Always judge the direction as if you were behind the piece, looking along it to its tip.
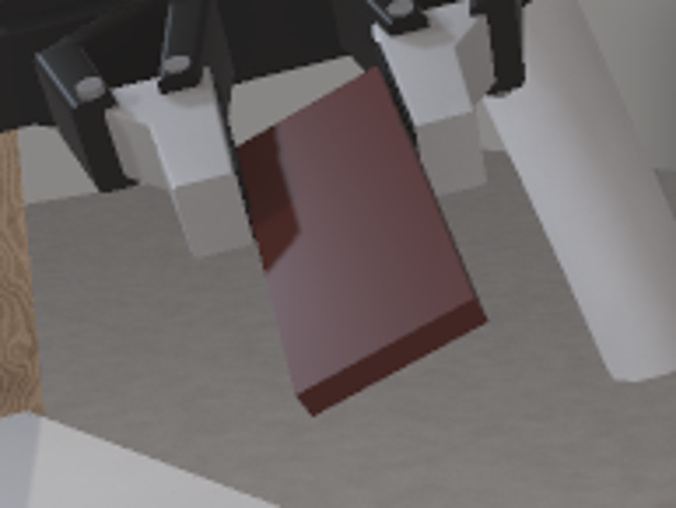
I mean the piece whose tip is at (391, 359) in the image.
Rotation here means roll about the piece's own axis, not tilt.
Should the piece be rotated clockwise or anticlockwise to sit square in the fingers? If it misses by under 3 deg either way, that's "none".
Anticlockwise
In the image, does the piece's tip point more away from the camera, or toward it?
Toward
